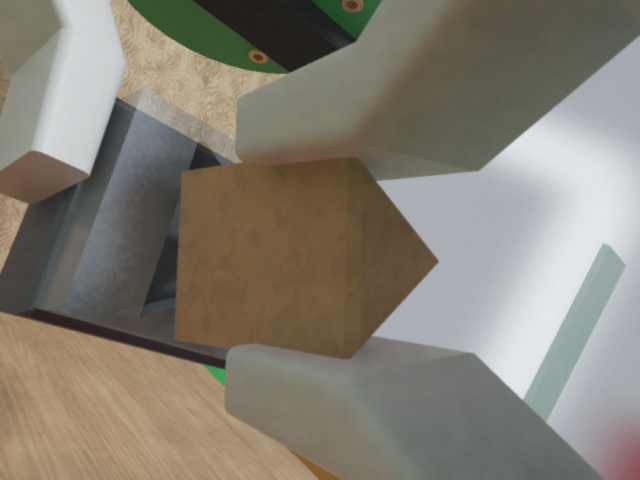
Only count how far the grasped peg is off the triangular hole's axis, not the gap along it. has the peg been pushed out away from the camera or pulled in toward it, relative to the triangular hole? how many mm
pulled in toward the camera, 2.1 mm
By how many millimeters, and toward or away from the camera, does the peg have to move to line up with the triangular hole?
2.1 mm away from the camera.
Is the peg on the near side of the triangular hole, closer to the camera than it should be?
Yes
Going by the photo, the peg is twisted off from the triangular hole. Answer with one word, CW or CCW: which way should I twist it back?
CW
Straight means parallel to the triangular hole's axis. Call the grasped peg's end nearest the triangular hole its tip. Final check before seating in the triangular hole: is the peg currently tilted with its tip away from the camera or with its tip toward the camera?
It is tilted with its tip 7° toward the camera.
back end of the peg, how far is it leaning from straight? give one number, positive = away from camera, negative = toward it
+7°
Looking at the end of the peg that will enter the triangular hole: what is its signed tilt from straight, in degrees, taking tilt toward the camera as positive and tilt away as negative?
7°
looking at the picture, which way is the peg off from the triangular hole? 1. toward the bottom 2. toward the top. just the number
1
